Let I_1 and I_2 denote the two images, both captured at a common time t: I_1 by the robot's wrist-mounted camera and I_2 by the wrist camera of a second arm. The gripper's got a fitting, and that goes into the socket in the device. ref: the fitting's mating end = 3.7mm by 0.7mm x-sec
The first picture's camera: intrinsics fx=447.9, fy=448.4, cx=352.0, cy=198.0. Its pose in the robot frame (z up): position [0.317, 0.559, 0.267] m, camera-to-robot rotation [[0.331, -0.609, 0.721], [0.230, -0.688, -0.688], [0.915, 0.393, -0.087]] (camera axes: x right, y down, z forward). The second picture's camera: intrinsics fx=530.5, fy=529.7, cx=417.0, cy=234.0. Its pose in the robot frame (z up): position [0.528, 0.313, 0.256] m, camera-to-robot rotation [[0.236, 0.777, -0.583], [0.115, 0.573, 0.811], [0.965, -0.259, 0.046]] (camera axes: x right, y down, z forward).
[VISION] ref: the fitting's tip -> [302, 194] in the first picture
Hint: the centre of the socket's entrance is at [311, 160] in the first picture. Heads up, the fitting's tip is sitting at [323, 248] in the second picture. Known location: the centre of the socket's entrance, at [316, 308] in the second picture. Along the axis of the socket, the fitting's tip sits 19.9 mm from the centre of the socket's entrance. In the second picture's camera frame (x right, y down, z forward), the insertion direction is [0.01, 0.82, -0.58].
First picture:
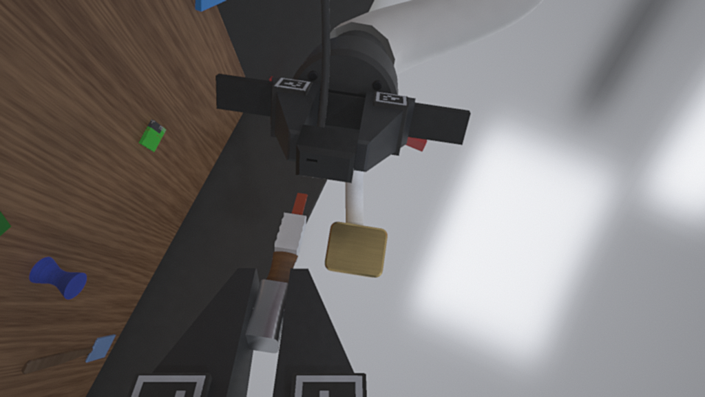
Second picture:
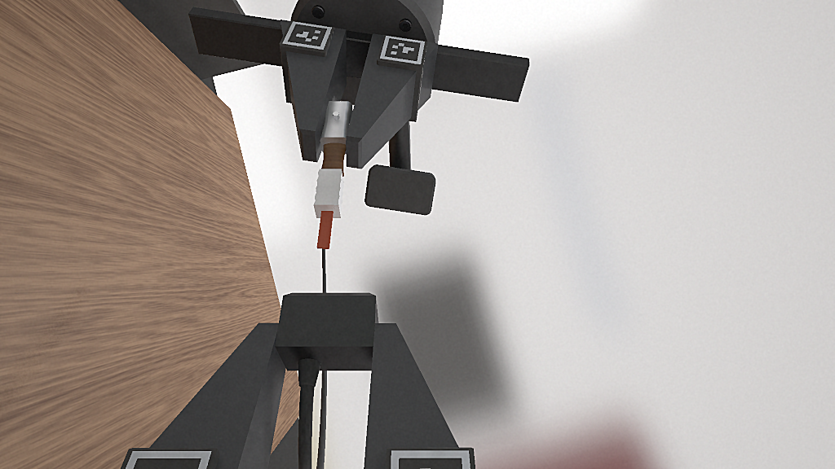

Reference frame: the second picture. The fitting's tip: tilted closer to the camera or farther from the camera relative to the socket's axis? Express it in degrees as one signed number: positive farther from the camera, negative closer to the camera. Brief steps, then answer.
Tip at [323, 248]
50 mm back along its center line: [336, 130]
If it were straight, that would be at [336, 130]
The difference has a component of 0.0 px farther from the camera
At about 2.05 px/mm, that's 0.0 / 2.05 = 0.0 mm
Its tail end leans asin(0.0 / 50) = 0° that way
Answer: 0
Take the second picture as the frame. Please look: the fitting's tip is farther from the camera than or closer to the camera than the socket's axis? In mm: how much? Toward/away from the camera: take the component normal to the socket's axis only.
Closer, 0.2 mm
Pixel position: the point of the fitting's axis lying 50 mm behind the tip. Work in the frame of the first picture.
[270, 310]
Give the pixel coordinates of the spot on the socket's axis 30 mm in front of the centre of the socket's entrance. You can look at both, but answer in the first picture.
[297, 213]
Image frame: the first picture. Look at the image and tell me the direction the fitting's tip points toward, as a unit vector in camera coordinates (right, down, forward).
[0.11, -0.68, 0.72]
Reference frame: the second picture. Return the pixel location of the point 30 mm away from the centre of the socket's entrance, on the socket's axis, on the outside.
[326, 221]
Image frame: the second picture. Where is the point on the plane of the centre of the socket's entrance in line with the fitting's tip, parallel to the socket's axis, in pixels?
[316, 307]
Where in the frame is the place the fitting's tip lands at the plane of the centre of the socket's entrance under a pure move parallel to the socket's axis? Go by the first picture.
[311, 161]
